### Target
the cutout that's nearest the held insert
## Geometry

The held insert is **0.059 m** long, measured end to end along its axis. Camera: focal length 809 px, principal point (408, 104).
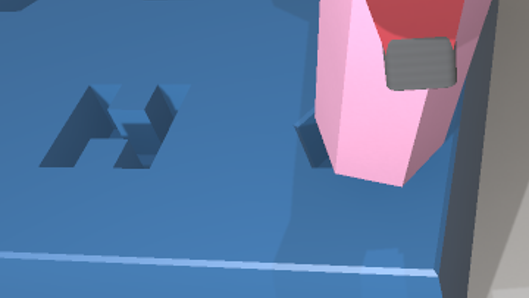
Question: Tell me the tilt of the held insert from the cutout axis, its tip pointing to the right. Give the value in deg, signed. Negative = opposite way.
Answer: -11
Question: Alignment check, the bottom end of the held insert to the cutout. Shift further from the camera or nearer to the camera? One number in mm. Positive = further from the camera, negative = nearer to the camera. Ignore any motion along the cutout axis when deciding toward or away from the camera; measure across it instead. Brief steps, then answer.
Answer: Tip at (378, 132), cutout at (356, 125)
Gap along the axis ≈ 4.6 mm
Pushed straight in, it lands at (382, 148)
Its miss has a component of 28.9 px nearer to the camera
Scale that way ≈ 3.59 px/mm
Offset = 28.9 / 3.59 = 8.1 mm
Answer: 8.1
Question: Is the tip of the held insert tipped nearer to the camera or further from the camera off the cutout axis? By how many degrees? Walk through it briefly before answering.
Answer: Tip at (378, 132)
10 mm back along its center line: (384, 104)
If it were straight, that would be at (369, 93)
The difference has a component of 11.7 px nearer to the camera
At about 3.75 px/mm, that's 11.7 / 3.75 = 3.1 mm
Its back end leans asin(3.1 / 10) = 18° that way, so its tip points further from the camera
Answer: 18° further
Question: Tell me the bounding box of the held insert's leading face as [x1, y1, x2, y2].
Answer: [321, 84, 435, 182]
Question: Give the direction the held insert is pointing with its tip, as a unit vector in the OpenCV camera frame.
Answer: [-0.12, 0.51, 0.85]
